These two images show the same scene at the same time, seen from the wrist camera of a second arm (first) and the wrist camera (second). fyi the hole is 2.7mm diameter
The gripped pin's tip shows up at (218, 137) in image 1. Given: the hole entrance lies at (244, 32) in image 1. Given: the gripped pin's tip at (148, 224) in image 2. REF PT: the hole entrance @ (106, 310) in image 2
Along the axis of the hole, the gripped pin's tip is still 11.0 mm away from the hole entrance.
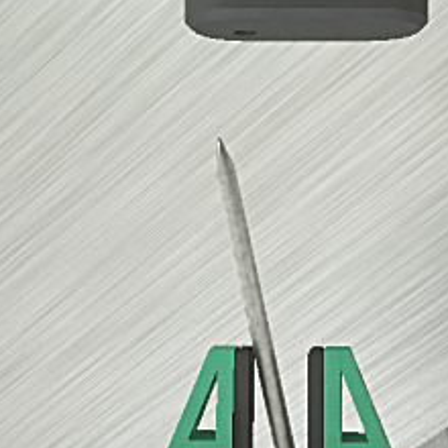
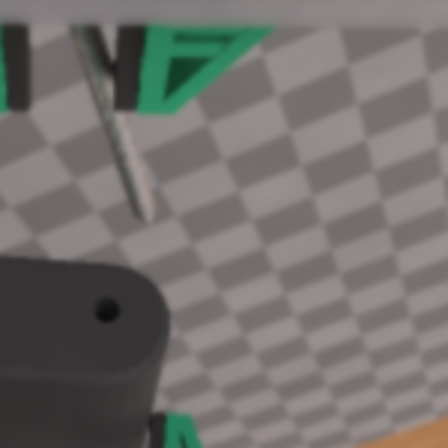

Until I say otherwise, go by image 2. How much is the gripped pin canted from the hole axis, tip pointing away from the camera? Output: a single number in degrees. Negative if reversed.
-3
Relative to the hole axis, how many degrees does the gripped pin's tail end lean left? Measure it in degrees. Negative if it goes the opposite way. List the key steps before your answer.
Tip at (148, 224)
20 mm back along its center line: (108, 101)
If it were straight, that would be at (164, 115)
The difference has a component of 56.8 px left
At about 13.02 px/mm, that's 56.8 / 13.02 = 4.4 mm
Its tail end leans asin(4.4 / 20) = 13° that way, so its tip points right
Answer: +13
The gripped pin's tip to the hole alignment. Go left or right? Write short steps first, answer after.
Tip at (148, 224), hole at (106, 310)
Gap along the axis ≈ 11.0 mm
Pushed straight in, it lands at (141, 270)
Its miss has a component of 29.8 px right
Scale that way ≈ 10.14 px/mm
Offset = 29.8 / 10.14 = 2.9 mm
Answer: left
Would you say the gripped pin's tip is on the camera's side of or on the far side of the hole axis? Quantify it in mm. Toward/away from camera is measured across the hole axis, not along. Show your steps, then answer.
Image 2: tip at (148, 224), hole at (106, 310)
Image 1: tip at (218, 137), hole at (244, 32)
Let g be the gap along the axis, d the offset away from image 2's camera, and s the offset to the right in image 2
s ≈ 2.9 mm
In image 2 it looks 8.0 mm out along the axis: 0.35 g + 0.94 d - 0.03 s = 8.0
In image 1 it looks 11.7 mm out along the axis: 0.97 g + 0.22 d + 0.01 s = 11.7
Solving: g = 11.0 mm, d = 4.5 mm
Answer: far side, 4.5 mm
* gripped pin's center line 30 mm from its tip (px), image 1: (275, 404)
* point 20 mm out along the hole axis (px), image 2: (114, 225)
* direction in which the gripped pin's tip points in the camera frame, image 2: [0.21, 0.27, 0.94]
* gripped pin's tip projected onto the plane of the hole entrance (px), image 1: (219, 41)
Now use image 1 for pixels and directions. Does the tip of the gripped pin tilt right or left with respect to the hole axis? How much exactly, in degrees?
left, 13°
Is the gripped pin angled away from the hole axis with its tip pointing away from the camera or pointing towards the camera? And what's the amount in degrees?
towards, 2°
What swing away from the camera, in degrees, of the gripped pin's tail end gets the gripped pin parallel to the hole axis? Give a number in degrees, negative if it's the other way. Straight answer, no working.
-2
